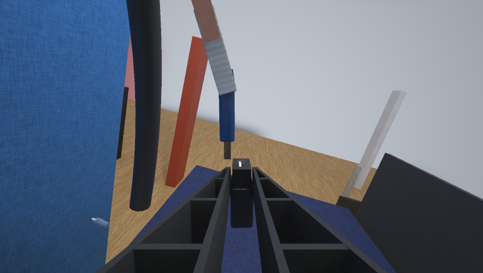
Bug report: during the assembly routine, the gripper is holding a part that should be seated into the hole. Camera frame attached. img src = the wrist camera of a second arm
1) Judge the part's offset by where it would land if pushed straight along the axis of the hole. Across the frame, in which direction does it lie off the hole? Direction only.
left
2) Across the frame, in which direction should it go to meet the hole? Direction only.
right
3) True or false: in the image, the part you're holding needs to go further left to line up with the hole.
False
